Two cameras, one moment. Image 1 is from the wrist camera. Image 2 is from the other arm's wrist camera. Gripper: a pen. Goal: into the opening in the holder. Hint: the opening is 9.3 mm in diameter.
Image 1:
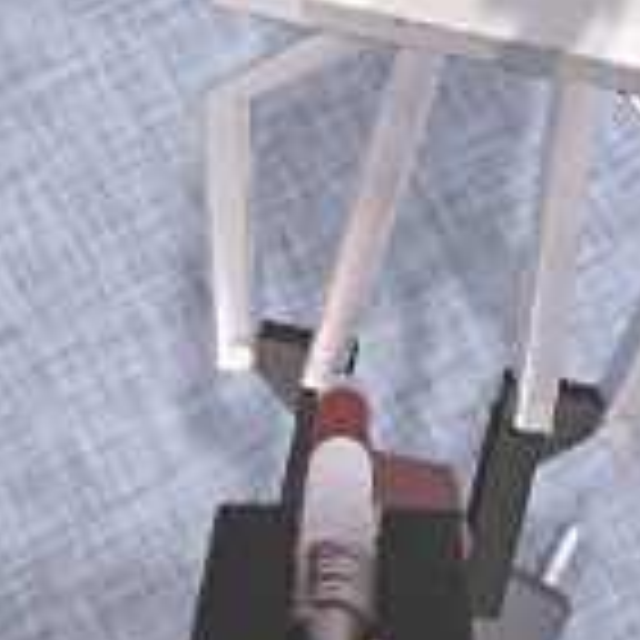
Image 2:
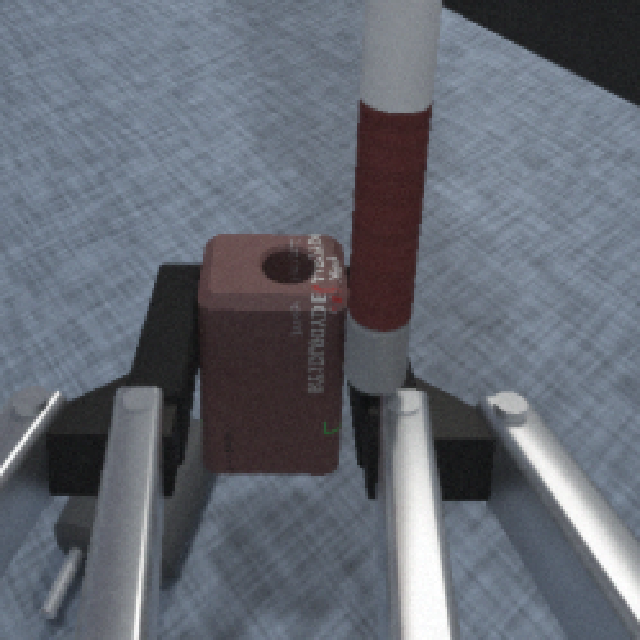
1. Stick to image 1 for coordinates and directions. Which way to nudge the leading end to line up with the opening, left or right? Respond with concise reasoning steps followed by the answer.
Leading end at [343, 397], opening at [377, 565]
Gap along the axis ≈ 3.2 mm
Pushed straight in, it lands at [343, 393]
Its miss has a component of 32.3 px left
Scale that way ≈ 5.78 px/mm
Offset = 32.3 / 5.78 = 5.6 mm
So: Right
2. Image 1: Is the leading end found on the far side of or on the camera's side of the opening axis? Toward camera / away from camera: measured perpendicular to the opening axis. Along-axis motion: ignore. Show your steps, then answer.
Image 1: leading end at [343, 397], opening at [377, 565]
Image 2: leading end at [374, 375], opening at [288, 263]
Let g be the gap along the axis, d the offset away from image 1's camera, and s the offset to the right in image 1
s ≈ -5.6 mm
In image 1 it looks -27.9 mm out along the axis: 0.33 g + 0.94 d + 0.03 s = -27.9
In image 2 it looks -15.0 mm out along the axis: 0.79 g + 0.6 d - 0.14 s = -15.0
Solving: g = 3.3 mm, d = -30.7 mm
So: Camera's side
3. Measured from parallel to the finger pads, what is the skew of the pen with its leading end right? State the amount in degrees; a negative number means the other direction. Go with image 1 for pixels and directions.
0
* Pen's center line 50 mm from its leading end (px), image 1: [339, 479]
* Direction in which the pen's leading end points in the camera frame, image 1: [-0.04, -0.05, 1.00]
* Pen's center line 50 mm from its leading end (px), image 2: [399, 53]
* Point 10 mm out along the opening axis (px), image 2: [289, 216]
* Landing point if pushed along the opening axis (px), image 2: [372, 392]
